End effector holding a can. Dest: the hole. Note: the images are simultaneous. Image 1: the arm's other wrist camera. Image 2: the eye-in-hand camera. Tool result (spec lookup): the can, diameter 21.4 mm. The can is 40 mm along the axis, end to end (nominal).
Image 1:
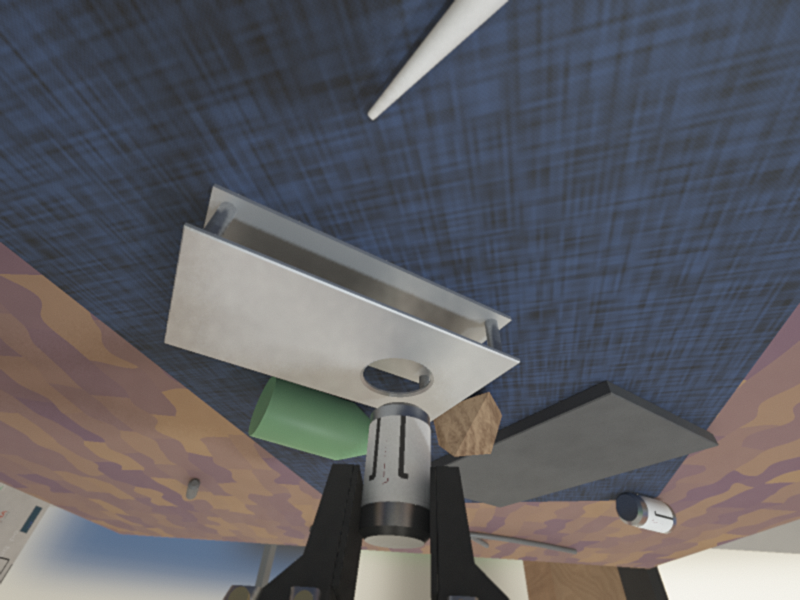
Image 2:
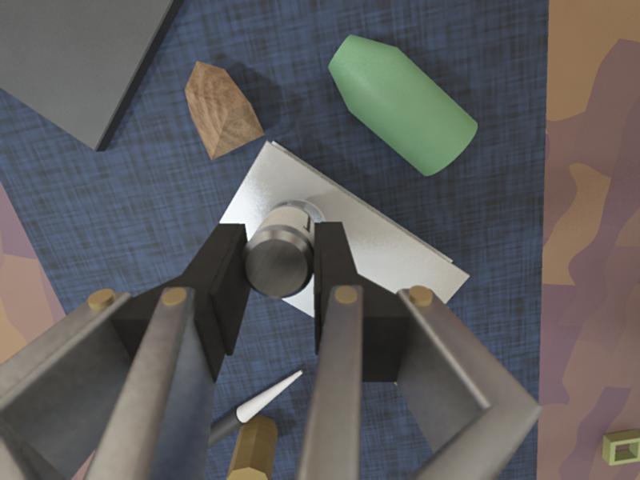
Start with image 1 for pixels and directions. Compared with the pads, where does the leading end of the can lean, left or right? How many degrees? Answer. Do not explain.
0 deg
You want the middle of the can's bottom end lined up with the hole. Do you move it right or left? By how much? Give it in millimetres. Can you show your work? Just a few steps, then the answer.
Leading end at (400, 413), hole at (396, 379)
Gap along the axis ≈ 12.1 mm
Pushed straight in, it lands at (401, 383)
Its miss has a component of 5.3 px right
Scale that way ≈ 2.6 px/mm
Offset = 5.3 / 2.6 = 2.0 mm
Final answer: 2.0 mm left
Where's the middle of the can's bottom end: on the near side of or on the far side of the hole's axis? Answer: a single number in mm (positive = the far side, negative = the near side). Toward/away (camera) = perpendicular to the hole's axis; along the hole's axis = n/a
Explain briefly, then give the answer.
Image 1: leading end at (400, 413), hole at (396, 379)
Image 2: leading end at (289, 229), hole at (295, 229)
Let g be the gap along the axis, d the offset away from image 1's camera, and s the offset to the right in image 1
s ≈ 2.1 mm
In image 1 it looks 12.1 mm out along the axis: 0.86 g + 0.51 d = 12.1
In image 2 it looks 0.7 mm out along the axis: 0.28 g - 0.95 d + 0.16 s = 0.7
Solving: g = 12.2 mm, d = 3.2 mm
Final answer: +3.2
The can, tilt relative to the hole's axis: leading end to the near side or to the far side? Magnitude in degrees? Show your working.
If it were straight, the can would be seen about 64° from end-on
It's seen about 64° from end-on
Its back end leans 64 - 64 = 0°
Final answer: 0 deg
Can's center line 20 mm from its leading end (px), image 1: (397, 470)
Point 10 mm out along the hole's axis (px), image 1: (395, 403)
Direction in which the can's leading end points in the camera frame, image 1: [0.05, -0.72, 0.69]
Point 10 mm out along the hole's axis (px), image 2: (294, 235)
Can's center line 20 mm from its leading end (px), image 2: (284, 245)
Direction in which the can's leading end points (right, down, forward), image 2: [0.00, -0.29, 0.96]
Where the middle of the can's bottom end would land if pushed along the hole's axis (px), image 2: (291, 222)
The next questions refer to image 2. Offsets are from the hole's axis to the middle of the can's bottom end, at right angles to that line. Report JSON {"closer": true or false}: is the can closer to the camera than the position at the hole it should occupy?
{"closer": true}
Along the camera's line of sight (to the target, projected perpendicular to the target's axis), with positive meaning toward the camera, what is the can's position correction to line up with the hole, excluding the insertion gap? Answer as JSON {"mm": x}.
{"mm": -2.8}
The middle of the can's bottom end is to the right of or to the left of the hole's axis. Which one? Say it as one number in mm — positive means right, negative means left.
-2.7
